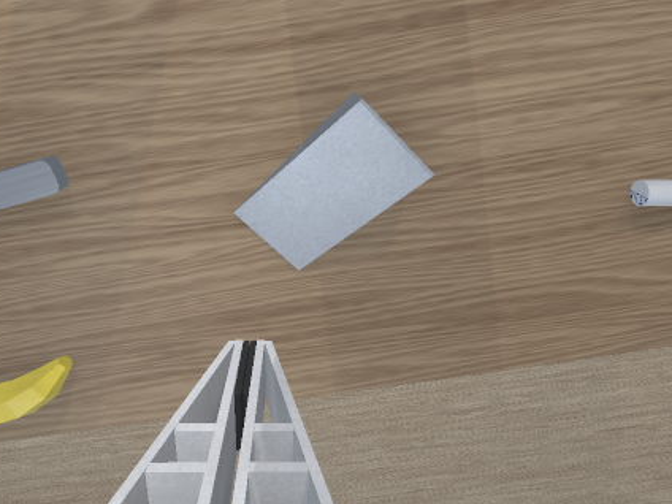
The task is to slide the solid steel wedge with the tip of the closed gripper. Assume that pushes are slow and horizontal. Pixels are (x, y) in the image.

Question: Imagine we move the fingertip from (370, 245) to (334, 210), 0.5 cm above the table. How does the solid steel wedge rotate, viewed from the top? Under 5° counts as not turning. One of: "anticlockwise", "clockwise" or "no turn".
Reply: clockwise
